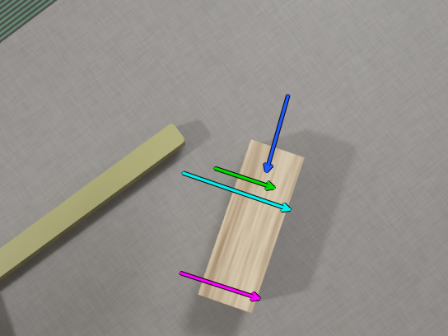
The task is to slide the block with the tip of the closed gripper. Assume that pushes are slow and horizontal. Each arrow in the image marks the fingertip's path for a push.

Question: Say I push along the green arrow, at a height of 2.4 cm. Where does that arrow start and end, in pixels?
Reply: From (215, 168) to (273, 187)

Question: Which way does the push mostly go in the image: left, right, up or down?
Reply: right

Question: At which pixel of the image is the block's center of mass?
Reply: (249, 225)

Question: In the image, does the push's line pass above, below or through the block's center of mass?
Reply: Above it

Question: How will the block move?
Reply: It slides, and turns clockwise by about 25° (seen from above).
